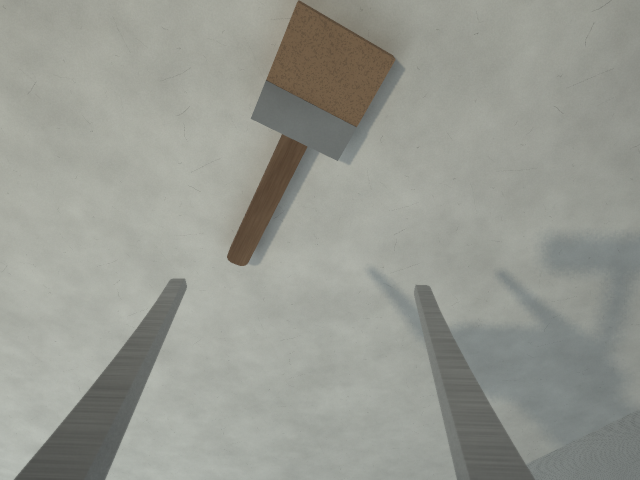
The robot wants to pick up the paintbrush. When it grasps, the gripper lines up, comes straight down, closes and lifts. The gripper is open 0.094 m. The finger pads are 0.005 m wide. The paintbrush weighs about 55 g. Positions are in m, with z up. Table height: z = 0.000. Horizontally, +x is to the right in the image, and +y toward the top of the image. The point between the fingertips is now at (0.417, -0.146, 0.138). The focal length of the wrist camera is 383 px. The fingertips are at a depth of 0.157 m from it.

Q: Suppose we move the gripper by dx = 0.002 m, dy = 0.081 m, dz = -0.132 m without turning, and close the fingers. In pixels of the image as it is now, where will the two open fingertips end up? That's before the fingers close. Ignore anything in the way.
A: (231, 20) and (397, 23)

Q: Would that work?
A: No.
